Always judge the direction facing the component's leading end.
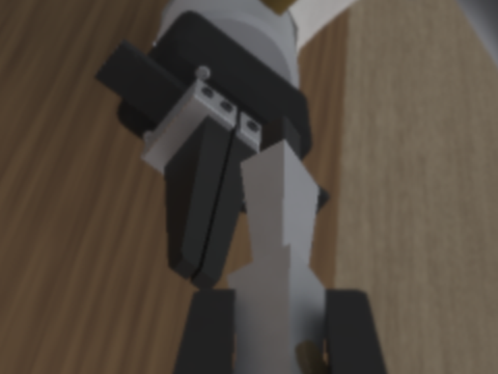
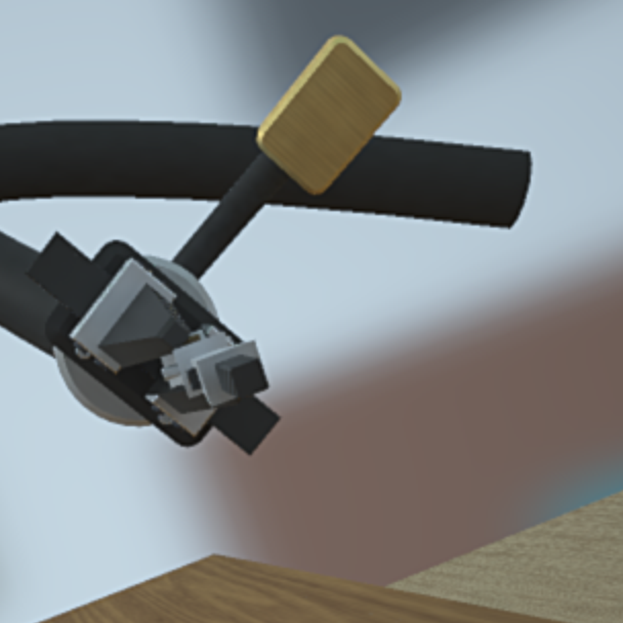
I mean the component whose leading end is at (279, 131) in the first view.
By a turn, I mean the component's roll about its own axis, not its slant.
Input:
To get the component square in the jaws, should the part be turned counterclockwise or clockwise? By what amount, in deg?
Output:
counterclockwise, 31.6 degrees
